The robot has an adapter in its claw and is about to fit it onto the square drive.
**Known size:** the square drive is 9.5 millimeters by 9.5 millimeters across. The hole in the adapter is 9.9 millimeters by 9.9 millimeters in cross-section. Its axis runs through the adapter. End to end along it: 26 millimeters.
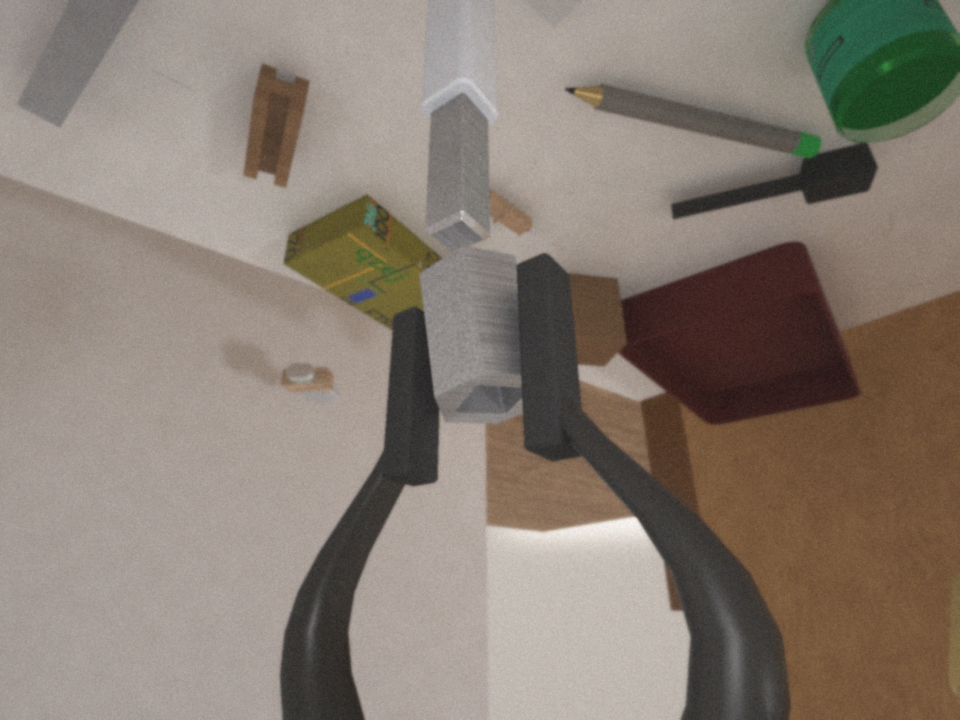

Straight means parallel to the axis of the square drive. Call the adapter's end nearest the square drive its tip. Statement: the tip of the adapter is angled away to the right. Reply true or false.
false
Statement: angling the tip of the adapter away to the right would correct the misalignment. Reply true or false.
true
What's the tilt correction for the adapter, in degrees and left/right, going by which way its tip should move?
8° right
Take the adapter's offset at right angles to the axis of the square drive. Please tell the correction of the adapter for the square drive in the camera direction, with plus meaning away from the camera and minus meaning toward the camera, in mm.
-3.2 mm
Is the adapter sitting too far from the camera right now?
Yes
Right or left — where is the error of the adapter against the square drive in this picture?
Right
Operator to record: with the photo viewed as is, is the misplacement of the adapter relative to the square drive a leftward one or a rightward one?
Rightward
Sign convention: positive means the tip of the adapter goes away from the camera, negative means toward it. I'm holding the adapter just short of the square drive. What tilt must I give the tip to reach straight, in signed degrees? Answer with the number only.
-5
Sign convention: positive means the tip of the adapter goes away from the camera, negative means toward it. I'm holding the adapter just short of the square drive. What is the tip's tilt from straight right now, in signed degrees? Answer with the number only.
5
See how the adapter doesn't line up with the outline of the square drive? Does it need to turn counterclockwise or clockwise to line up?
clockwise
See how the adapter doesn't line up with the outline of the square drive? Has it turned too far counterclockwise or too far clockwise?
counterclockwise
